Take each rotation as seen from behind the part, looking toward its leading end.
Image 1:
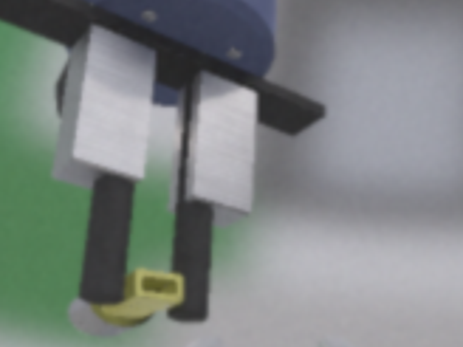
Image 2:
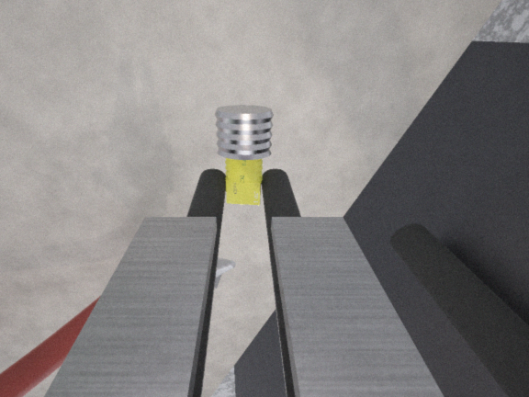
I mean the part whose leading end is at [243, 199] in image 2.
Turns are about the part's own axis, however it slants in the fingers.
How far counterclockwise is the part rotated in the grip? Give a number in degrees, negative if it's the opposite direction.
-5
